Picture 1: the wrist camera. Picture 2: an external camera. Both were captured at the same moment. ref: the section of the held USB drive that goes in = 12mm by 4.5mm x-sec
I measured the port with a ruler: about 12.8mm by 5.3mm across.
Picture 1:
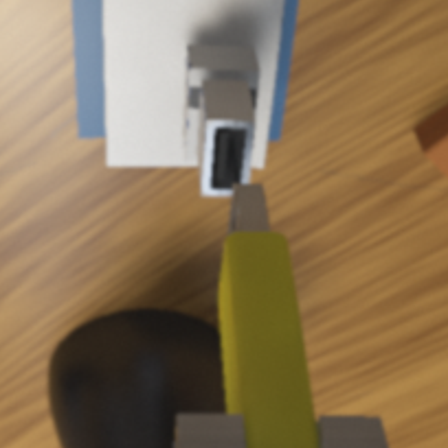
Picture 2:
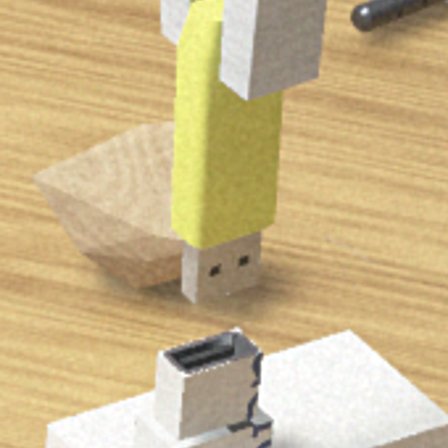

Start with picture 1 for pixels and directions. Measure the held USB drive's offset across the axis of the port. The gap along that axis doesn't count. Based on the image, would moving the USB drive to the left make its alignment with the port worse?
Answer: No

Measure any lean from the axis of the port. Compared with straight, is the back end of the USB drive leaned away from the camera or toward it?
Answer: Away from the camera

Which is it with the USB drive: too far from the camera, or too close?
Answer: Too far from the camera, 0.7 mm.

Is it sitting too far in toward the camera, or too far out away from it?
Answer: Too far out away from it

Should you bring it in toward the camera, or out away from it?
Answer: In toward the camera
